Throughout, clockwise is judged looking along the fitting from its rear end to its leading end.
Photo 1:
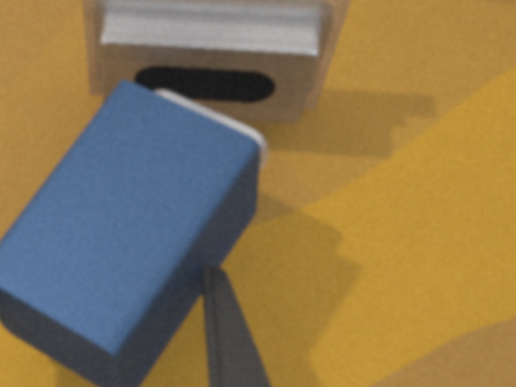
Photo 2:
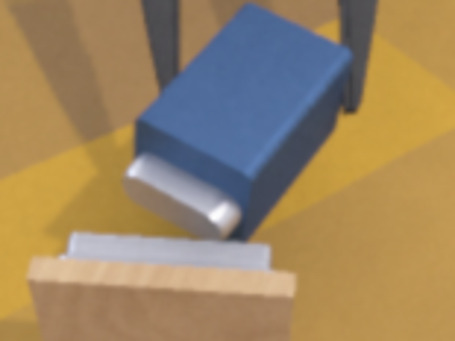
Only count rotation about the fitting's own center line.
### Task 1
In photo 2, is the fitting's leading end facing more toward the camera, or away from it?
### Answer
toward
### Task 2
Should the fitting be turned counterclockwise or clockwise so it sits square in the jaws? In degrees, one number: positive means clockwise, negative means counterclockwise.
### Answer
+6
